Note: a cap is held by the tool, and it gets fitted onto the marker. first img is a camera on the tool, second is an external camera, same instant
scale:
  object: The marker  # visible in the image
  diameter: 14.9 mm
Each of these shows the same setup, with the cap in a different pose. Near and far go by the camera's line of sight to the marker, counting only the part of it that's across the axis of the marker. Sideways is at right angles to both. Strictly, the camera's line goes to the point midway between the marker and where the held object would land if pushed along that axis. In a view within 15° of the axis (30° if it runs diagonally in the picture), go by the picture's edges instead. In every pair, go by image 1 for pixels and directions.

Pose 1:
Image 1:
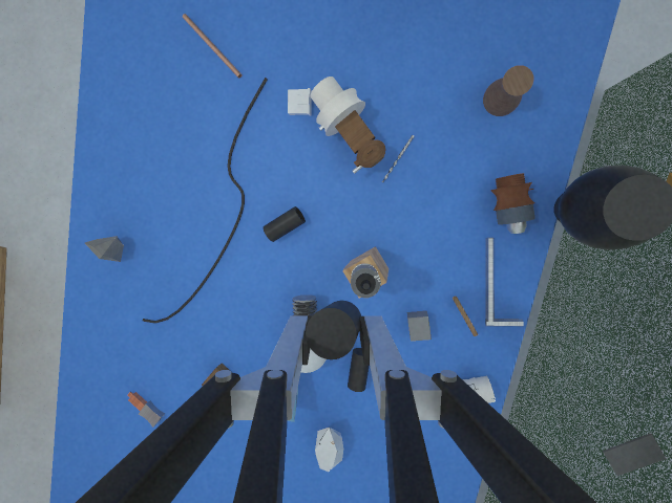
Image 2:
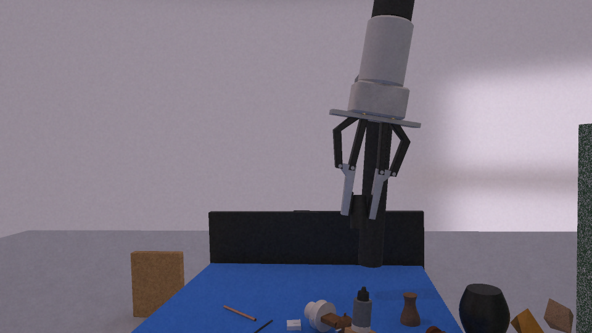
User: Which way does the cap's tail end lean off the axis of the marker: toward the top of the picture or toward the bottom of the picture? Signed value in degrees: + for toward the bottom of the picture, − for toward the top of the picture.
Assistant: -7

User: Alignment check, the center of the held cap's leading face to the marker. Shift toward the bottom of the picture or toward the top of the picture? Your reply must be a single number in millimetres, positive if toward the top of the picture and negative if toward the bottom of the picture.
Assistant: 6.1

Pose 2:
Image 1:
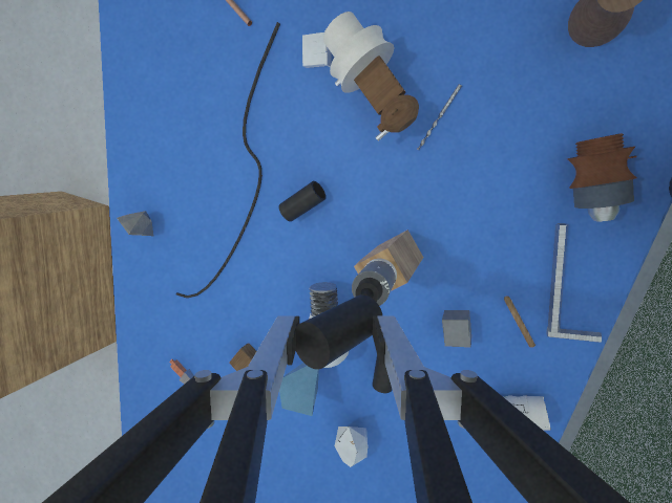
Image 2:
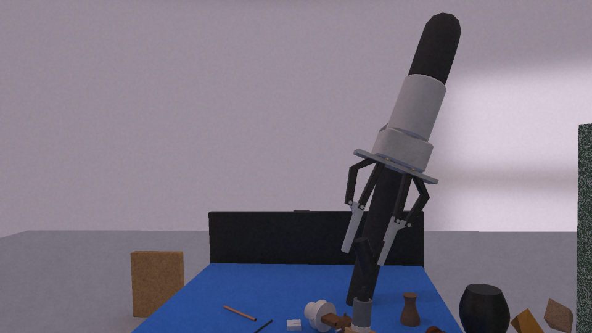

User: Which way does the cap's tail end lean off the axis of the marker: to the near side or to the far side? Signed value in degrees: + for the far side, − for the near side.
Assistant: 12

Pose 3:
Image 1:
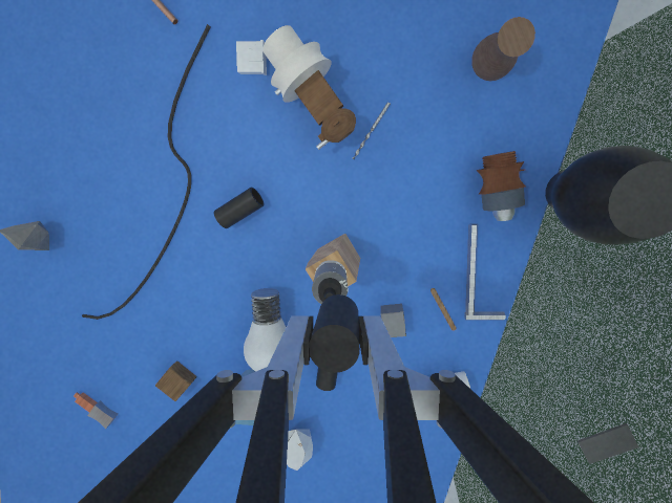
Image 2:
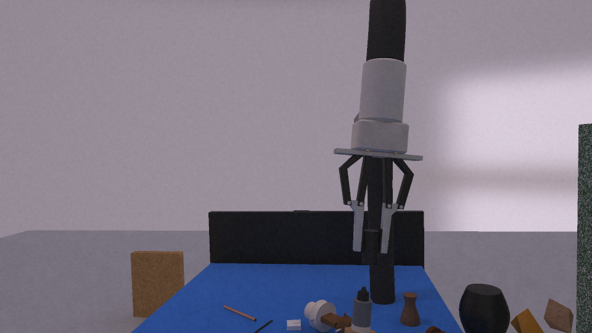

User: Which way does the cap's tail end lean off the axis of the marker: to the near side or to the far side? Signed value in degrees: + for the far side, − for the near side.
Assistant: 0

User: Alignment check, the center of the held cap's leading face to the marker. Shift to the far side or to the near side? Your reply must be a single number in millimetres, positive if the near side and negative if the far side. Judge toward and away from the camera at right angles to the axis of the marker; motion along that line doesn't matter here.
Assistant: -0.2

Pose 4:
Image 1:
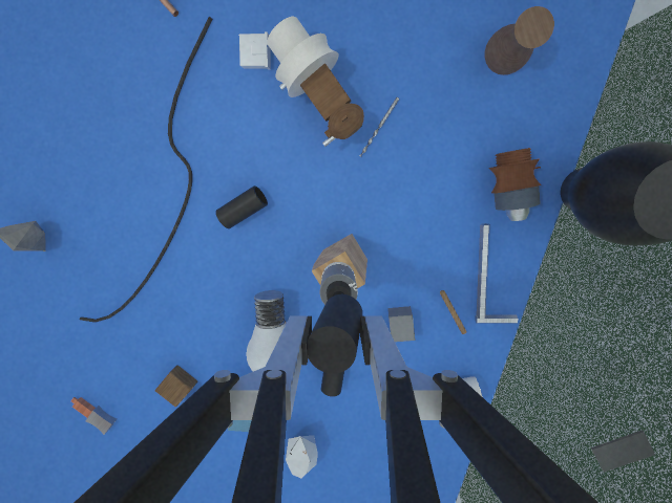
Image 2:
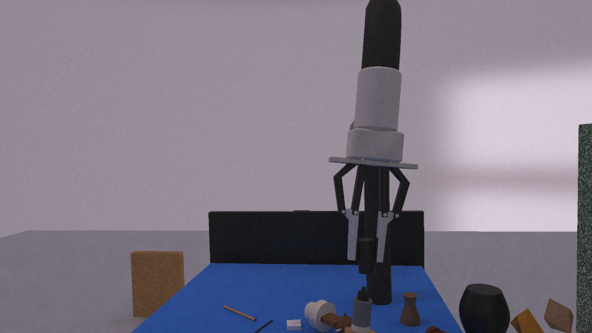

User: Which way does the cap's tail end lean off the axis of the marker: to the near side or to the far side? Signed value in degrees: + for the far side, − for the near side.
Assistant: 1

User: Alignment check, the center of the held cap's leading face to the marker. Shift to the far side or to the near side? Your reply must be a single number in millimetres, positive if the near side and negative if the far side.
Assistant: 0.6

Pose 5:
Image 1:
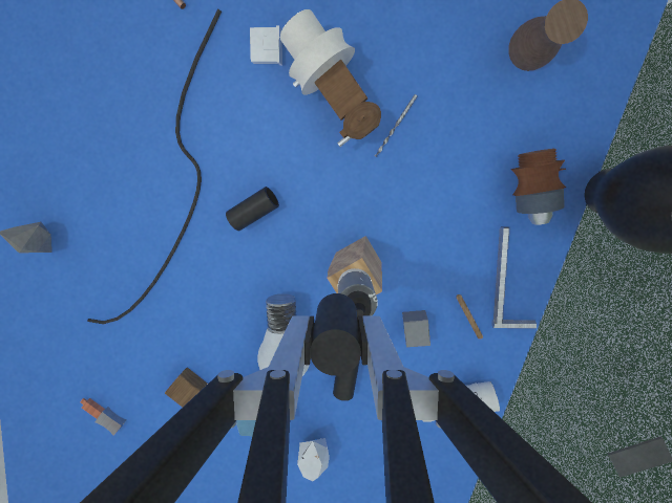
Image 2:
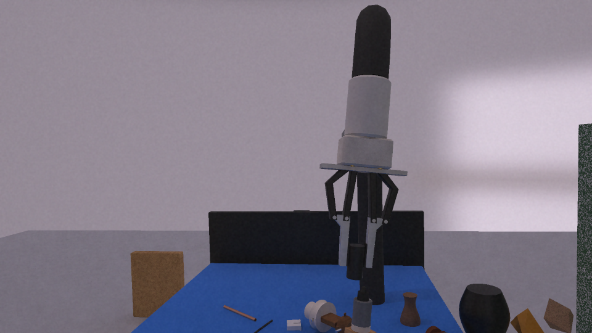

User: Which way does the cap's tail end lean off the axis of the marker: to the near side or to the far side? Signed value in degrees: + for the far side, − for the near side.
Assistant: 2

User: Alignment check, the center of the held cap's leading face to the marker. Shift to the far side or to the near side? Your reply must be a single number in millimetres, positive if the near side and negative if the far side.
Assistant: -5.3
